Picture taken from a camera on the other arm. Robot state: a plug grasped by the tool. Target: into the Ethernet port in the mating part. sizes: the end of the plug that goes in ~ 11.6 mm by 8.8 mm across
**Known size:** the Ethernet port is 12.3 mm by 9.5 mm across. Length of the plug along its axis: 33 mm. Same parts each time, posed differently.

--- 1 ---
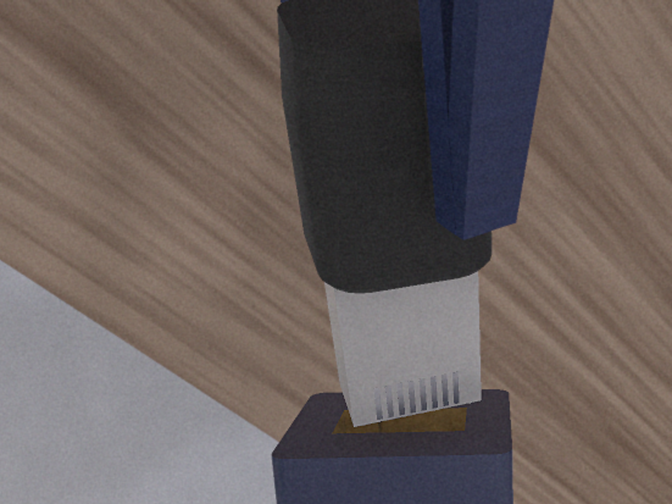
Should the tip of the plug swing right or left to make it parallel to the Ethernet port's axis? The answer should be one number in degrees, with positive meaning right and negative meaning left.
-2
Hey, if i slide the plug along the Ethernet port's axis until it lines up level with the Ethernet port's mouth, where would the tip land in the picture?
(412, 432)

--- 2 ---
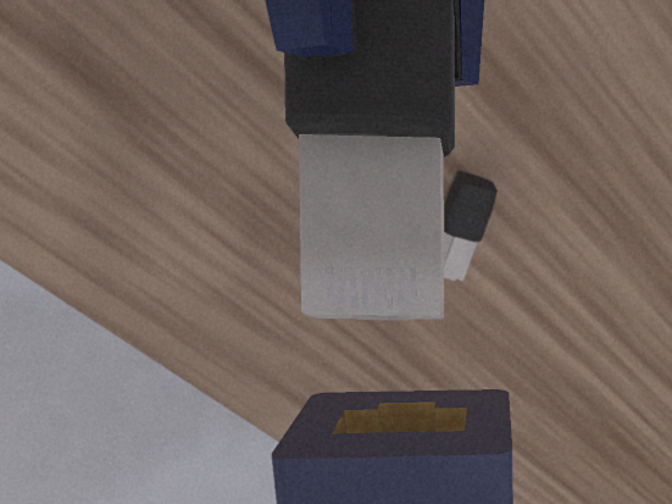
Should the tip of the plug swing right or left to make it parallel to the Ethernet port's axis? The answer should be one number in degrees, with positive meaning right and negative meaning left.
3
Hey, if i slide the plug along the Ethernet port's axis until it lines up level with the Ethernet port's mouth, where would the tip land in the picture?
(383, 437)

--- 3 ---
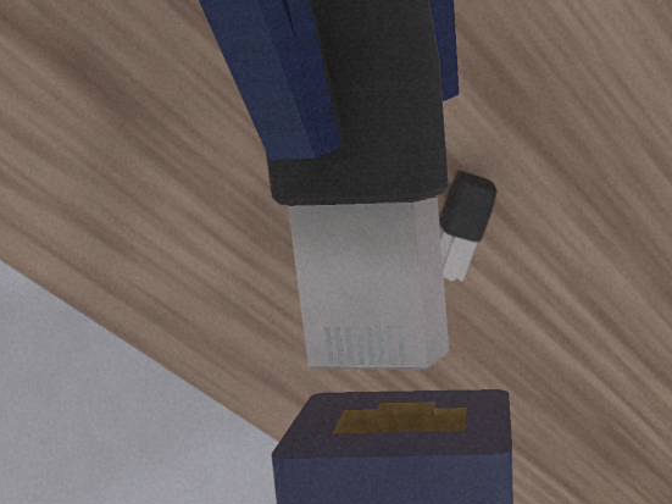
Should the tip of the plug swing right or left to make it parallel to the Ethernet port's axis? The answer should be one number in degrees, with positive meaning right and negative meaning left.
-2
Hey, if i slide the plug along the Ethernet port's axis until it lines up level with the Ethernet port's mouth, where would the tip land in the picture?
(384, 420)

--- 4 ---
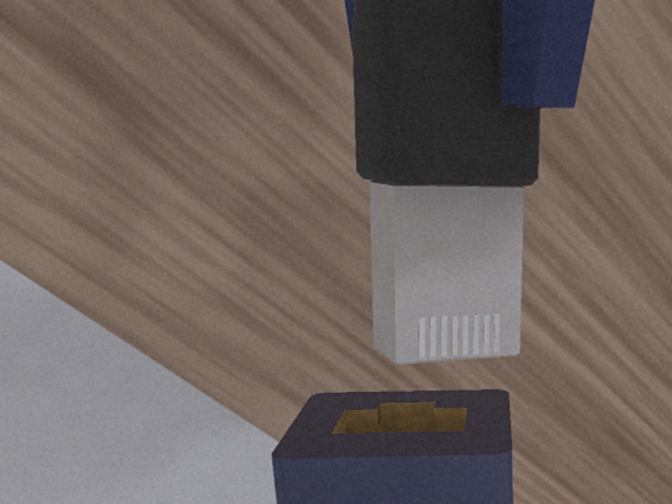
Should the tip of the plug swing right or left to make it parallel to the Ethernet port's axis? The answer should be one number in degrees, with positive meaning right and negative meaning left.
2
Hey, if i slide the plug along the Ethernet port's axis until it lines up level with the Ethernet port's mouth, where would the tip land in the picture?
(449, 431)

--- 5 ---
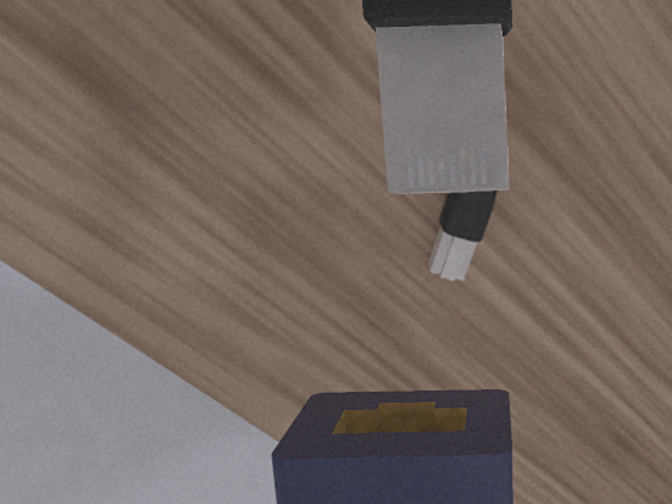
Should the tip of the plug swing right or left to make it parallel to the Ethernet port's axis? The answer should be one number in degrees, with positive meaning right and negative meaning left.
-1
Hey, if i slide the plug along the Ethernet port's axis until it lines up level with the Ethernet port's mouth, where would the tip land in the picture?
(458, 393)

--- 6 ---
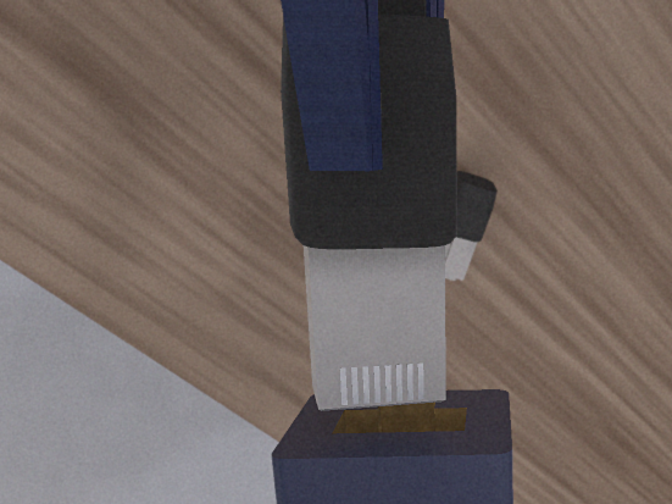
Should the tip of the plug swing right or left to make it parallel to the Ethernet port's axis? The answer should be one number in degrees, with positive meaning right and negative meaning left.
2
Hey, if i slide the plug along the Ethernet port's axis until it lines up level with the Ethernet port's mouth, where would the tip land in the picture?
(380, 424)

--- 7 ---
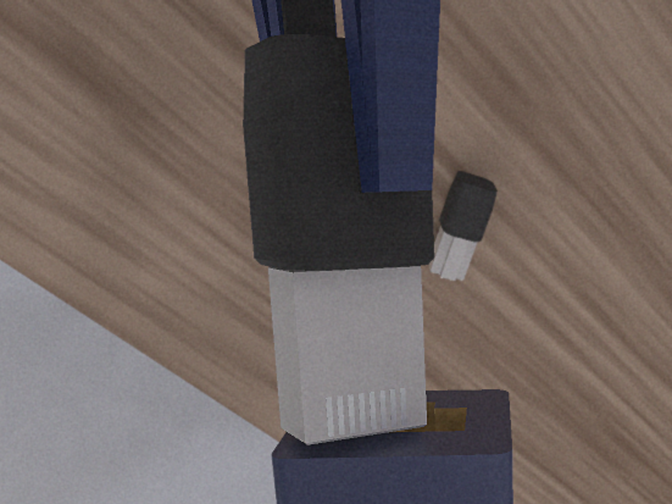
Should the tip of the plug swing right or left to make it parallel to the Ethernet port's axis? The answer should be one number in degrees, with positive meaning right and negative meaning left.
1
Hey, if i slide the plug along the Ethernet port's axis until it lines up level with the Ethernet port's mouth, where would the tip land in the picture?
(355, 434)

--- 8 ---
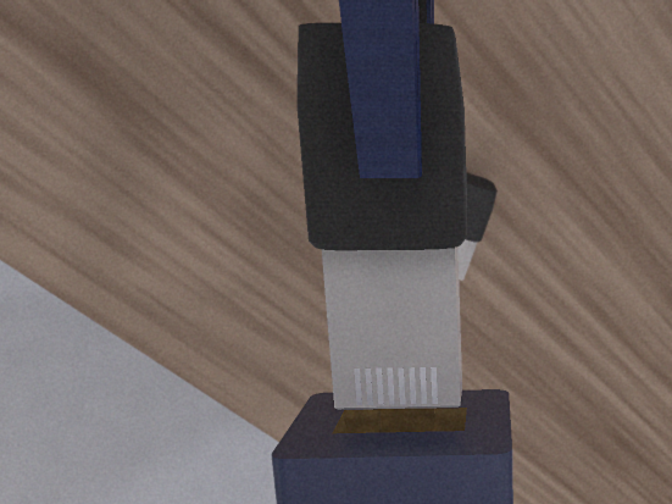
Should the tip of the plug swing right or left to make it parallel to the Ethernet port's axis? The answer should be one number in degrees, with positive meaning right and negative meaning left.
0
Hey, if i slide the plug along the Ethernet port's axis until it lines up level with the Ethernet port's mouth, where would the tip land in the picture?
(402, 420)
